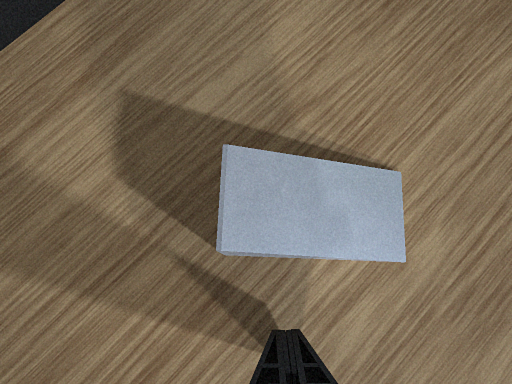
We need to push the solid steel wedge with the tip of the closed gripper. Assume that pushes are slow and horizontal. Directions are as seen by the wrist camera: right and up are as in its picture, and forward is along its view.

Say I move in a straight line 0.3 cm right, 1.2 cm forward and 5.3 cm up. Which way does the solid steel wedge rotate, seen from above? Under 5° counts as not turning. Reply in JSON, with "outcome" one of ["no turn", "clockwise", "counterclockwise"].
{"outcome": "no turn"}

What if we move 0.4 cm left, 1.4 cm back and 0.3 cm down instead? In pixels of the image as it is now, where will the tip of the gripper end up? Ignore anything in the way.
(277, 368)

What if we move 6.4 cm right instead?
(433, 345)

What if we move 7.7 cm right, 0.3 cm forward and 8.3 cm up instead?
(458, 154)
